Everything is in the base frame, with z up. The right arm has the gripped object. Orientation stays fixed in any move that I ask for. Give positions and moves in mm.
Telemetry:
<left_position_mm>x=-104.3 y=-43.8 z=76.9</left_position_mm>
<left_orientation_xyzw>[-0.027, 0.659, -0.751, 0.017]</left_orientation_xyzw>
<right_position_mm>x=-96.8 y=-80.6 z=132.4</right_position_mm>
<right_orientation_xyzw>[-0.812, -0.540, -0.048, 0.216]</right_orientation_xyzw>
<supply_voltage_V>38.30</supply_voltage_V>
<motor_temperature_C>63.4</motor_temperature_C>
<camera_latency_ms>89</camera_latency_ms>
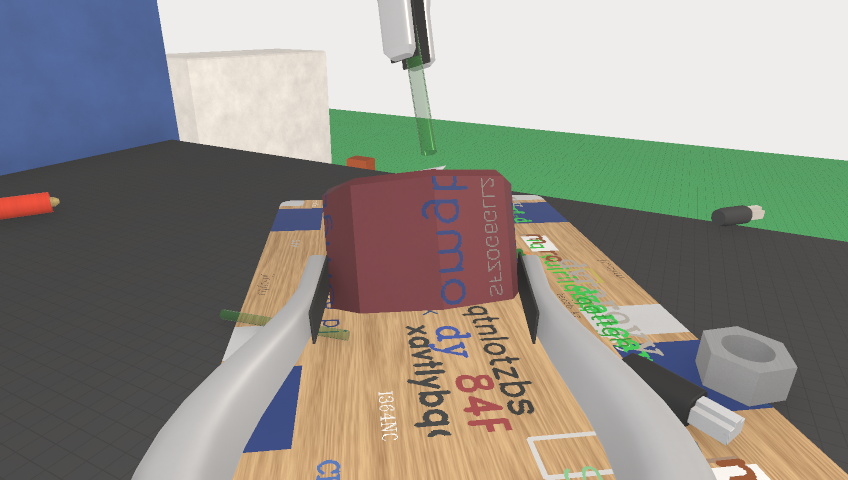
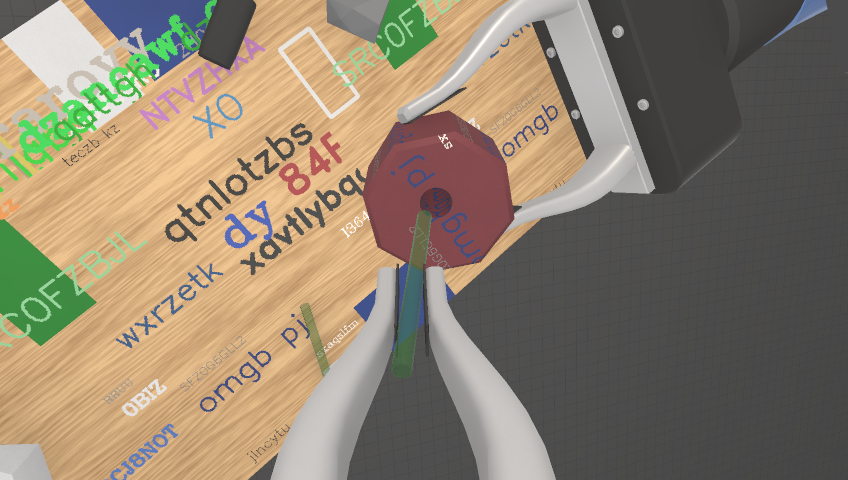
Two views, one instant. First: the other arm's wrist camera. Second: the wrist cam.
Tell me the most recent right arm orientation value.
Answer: [-0.812, -0.540, -0.048, 0.216]
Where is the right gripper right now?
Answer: x=-96.8 y=-80.6 z=132.4
